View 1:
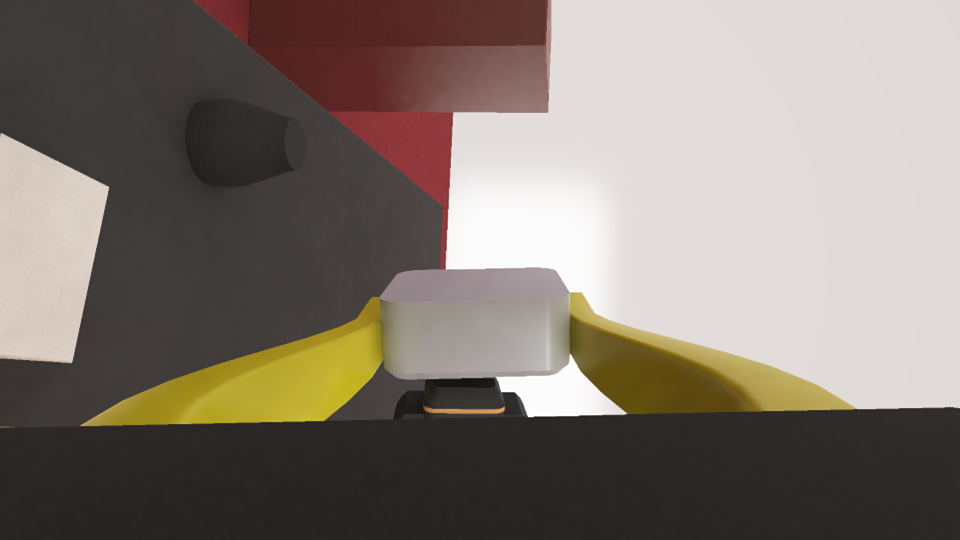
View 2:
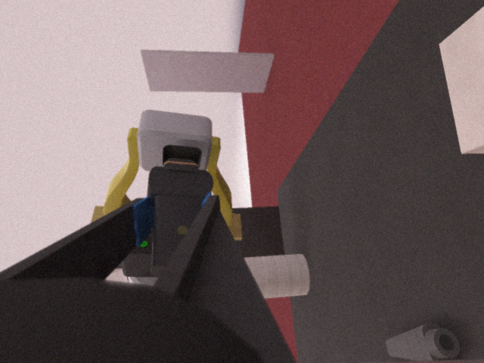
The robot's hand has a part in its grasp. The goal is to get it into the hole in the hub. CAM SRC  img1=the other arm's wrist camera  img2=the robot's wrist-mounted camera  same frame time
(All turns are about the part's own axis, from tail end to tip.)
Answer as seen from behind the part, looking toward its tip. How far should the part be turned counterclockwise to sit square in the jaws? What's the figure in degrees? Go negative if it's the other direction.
+19
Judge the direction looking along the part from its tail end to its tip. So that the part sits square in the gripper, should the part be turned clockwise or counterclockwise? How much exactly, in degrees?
Counterclockwise, 19 deg
